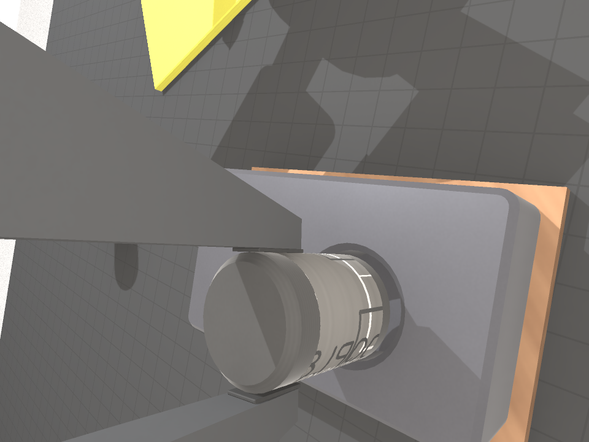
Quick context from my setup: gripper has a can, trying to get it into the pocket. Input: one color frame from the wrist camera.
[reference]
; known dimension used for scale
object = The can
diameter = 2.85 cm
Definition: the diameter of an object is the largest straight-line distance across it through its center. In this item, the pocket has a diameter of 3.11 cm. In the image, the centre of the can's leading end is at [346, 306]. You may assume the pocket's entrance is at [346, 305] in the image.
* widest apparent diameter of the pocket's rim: 113 px
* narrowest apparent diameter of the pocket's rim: 93 px
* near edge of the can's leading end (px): [385, 300]
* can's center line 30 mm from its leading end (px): [272, 317]
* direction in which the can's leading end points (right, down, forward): [0.64, 0.08, 0.76]
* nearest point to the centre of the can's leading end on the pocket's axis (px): [343, 305]
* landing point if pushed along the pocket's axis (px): [349, 305]
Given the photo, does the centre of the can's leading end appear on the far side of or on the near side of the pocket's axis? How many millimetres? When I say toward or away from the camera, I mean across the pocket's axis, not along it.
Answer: near side, 1.0 mm
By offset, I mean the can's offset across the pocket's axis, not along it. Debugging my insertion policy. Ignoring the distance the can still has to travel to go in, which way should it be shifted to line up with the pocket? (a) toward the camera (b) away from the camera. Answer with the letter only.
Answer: b
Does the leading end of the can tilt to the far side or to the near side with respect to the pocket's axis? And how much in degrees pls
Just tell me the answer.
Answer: near side, 0.1 deg
